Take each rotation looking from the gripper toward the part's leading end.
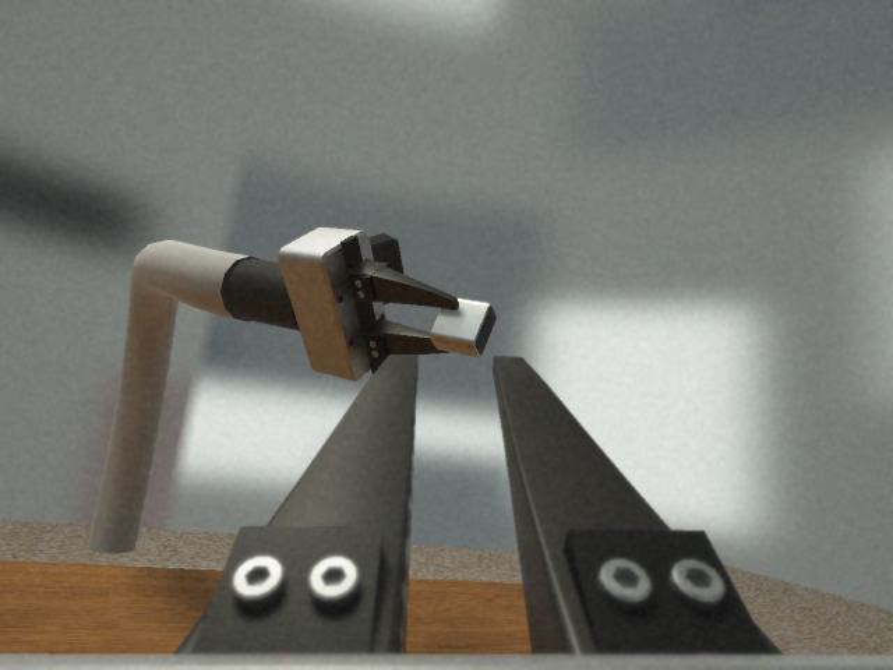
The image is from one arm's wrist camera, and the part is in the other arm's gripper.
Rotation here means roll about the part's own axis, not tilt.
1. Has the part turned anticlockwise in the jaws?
No
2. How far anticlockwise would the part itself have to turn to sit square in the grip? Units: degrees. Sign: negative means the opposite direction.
28
